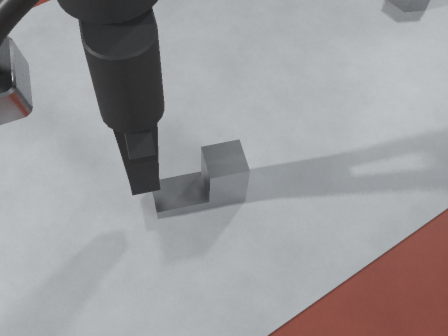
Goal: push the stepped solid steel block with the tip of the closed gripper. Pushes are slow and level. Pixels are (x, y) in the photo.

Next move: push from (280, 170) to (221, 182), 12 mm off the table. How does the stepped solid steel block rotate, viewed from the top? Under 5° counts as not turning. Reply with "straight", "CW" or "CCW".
straight
